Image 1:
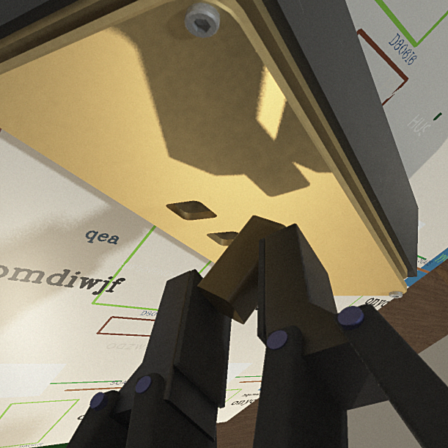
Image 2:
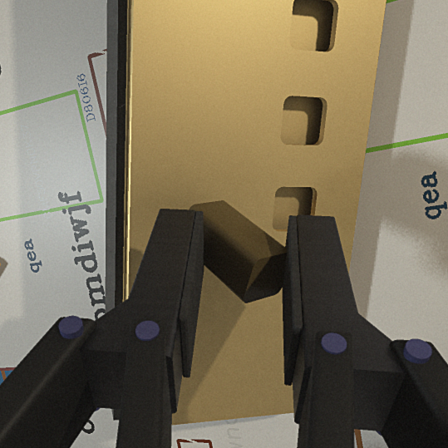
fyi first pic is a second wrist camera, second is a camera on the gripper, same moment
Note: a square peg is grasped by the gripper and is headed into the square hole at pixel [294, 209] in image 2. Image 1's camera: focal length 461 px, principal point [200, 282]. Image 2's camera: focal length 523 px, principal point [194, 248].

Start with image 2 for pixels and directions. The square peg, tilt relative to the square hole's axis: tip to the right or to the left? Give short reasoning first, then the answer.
Tip at [204, 223]
20 mm back along its center line: [248, 261]
If it were straight, that would be at [225, 241]
The difference has a component of 27.4 px to the right
At about 3.75 px/mm, that's 27.4 / 3.75 = 7.3 mm
Its back end leans asin(7.3 / 20) = 21° that way, so its tip points to the left
Final answer: left

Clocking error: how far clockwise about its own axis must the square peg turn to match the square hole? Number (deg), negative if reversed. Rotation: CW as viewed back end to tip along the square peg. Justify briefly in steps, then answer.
Across its tip, its midline runs from [199, 243] to [209, 202]
Matched to the square hole, that would run from [199, 243] to [208, 202]
So it's rolled about 1° clockwise
Final answer: -1

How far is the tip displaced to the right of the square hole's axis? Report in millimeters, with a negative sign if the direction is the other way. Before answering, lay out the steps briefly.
Tip at [204, 223], square hole at [294, 209]
Gap along the axis ≈ 12.0 mm
Pushed straight in, it lands at [194, 214]
Its miss has a component of 100.8 px to the left
Scale that way ≈ 3.03 px/mm
Offset = 100.8 / 3.03 = 33.3 mm
Final answer: -33.3

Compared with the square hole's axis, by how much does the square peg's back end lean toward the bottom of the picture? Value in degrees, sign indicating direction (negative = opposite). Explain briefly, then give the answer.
Tip at [204, 223]
20 mm back along its center line: [248, 261]
If it were straight, that would be at [225, 241]
The difference has a component of 24.1 px toward the bottom of the picture
At about 3.77 px/mm, that's 24.1 / 3.77 = 6.4 mm
Its back end leans asin(6.4 / 20) = 19° that way, so its tip points toward the top of the picture
Final answer: 19
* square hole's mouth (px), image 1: [191, 211]
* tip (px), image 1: [274, 234]
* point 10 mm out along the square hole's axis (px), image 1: [187, 237]
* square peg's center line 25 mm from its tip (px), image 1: [226, 297]
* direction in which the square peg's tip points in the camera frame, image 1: [0.60, -0.76, 0.25]
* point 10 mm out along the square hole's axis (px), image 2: [308, 216]
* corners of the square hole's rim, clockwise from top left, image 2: [275, 186], [317, 187], [312, 231], [271, 231]
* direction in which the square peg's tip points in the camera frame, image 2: [-0.57, -0.52, 0.64]
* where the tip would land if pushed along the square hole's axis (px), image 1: [278, 197]

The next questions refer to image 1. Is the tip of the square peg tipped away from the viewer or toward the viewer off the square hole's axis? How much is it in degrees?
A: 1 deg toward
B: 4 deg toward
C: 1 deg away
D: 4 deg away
D
